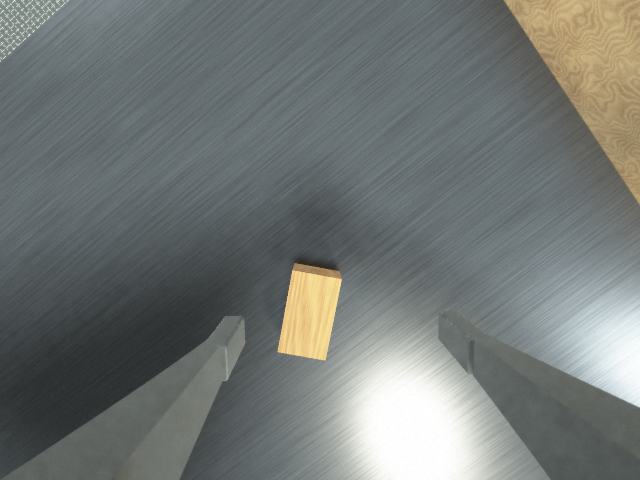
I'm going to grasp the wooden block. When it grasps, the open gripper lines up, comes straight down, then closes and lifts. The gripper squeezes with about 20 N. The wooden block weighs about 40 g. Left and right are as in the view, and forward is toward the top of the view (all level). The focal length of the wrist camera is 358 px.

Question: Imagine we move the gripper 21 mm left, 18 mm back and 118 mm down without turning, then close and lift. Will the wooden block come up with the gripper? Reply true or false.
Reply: true

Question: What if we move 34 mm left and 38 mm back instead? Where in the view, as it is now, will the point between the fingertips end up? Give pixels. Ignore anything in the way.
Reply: (270, 405)

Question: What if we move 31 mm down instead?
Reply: (337, 307)
